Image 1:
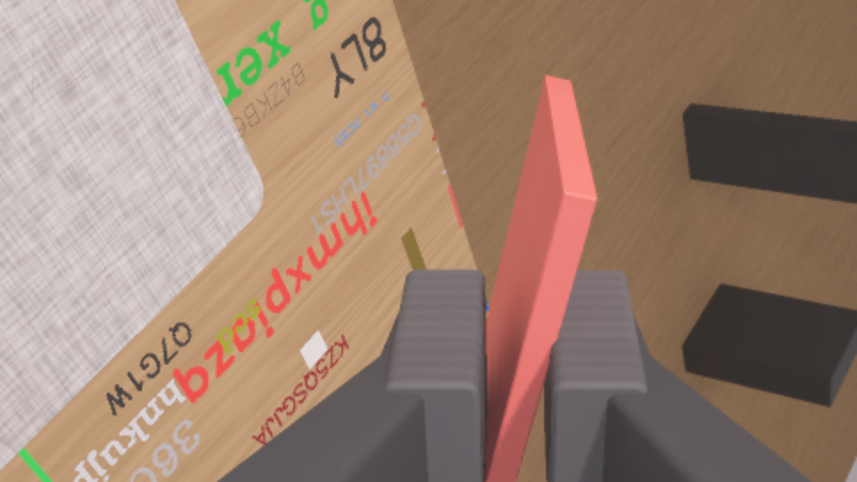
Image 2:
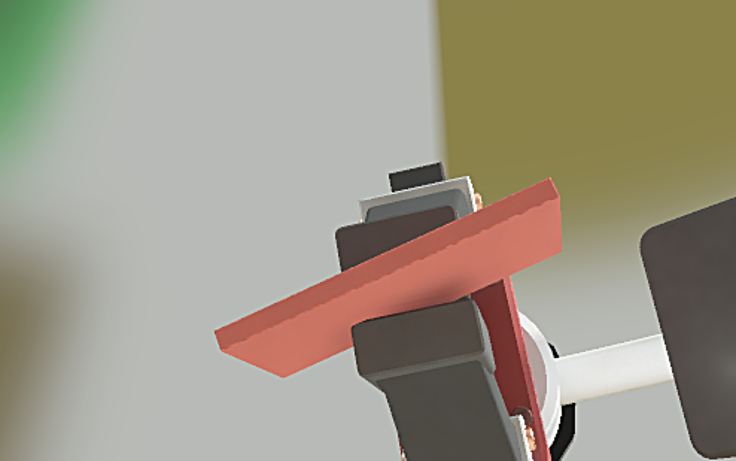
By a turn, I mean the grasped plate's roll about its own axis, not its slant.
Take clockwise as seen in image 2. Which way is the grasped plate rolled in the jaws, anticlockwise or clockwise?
Anticlockwise
